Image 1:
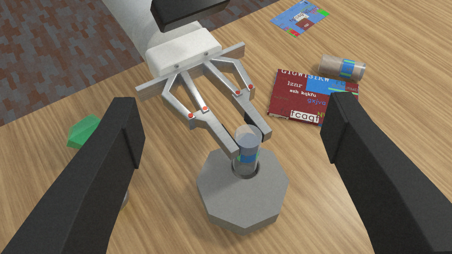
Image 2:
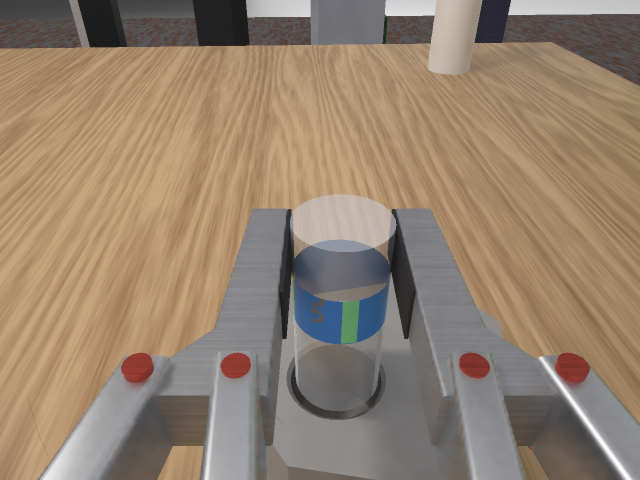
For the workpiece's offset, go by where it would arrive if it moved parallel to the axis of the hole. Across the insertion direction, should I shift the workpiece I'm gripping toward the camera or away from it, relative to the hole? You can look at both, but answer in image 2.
I should shift it away from the camera.
